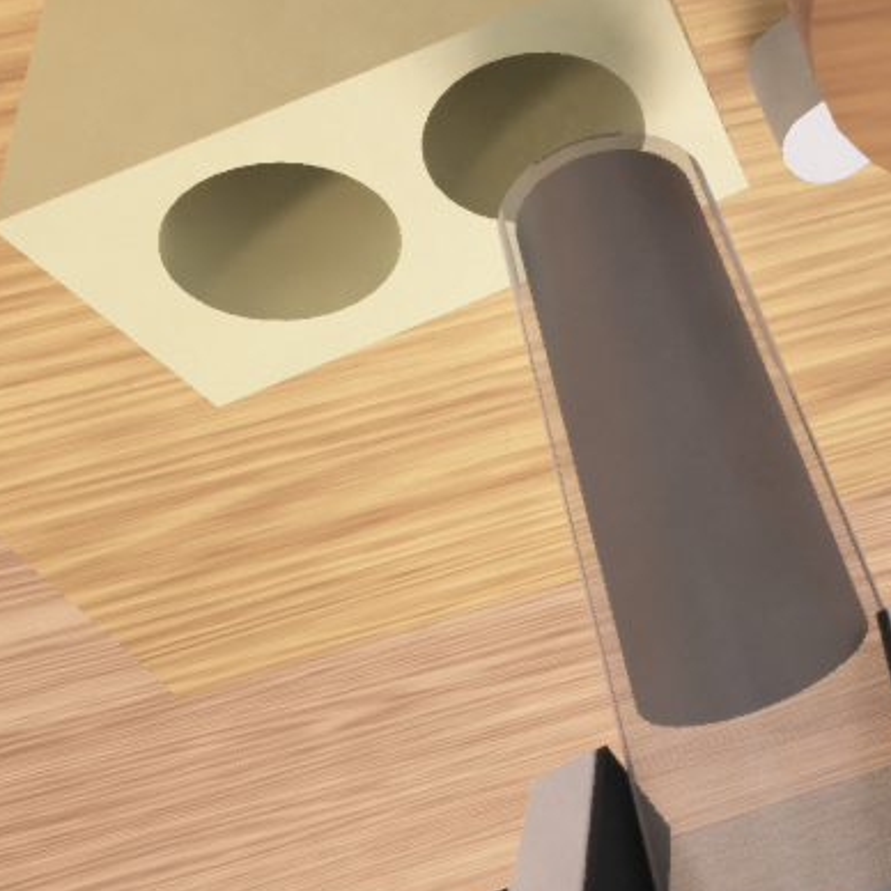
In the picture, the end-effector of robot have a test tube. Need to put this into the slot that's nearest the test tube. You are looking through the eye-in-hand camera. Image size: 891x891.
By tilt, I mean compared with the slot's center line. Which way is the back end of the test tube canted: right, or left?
It's canted right.

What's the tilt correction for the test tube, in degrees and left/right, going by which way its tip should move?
2° right

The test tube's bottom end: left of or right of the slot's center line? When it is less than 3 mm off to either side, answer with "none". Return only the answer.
Right

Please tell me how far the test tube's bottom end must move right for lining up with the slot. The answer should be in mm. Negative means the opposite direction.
-6.7

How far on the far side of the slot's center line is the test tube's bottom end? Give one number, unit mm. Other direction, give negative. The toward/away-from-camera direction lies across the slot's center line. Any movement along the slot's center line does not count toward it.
1.4

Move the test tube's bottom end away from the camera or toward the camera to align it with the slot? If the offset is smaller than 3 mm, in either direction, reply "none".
none

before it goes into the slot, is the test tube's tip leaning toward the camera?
yes

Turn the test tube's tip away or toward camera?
away

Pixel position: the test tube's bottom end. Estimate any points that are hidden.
(604, 208)

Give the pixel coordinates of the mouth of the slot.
(537, 142)

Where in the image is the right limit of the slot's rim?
(644, 118)

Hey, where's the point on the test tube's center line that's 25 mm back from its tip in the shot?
(650, 349)

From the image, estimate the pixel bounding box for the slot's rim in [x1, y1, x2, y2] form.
[422, 52, 645, 222]

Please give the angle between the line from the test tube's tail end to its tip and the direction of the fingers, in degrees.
31

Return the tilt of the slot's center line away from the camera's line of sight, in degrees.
40

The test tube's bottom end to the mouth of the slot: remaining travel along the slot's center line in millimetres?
14.7 mm

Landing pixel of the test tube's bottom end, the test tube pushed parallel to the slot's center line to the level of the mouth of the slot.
(585, 139)
